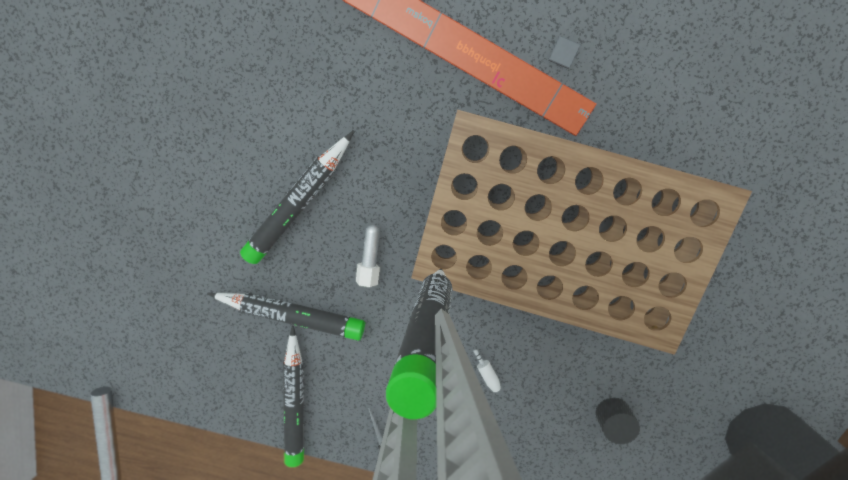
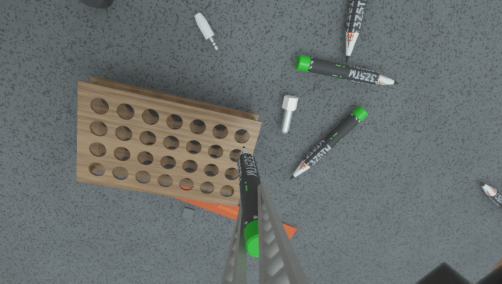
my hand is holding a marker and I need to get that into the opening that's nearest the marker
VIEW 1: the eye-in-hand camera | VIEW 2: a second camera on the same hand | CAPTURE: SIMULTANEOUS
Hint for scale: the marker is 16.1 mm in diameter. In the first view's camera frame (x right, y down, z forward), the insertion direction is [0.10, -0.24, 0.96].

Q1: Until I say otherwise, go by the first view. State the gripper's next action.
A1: It's lined up and straight, so slide it straight in.
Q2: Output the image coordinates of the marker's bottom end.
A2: (441, 269)
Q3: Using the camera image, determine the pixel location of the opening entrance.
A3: (443, 257)
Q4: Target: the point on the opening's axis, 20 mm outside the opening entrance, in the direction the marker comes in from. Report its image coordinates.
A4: (441, 266)
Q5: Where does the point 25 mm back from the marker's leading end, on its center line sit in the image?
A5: (437, 284)
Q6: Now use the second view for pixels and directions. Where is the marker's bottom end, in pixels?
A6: (243, 146)
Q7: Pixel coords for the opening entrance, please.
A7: (241, 136)
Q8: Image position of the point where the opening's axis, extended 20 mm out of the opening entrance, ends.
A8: (243, 143)
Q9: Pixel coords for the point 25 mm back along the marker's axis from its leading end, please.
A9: (245, 158)
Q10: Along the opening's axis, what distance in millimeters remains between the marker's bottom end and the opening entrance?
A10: 27.6 mm
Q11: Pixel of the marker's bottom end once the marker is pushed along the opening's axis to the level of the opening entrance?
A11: (241, 136)
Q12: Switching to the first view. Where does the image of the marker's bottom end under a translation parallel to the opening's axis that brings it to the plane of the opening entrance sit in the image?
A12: (443, 257)
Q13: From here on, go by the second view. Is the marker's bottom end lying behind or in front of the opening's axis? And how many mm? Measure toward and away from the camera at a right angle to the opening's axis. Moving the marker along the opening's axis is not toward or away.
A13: 0.0 mm
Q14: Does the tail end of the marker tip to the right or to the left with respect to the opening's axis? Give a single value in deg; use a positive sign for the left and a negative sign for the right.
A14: 0
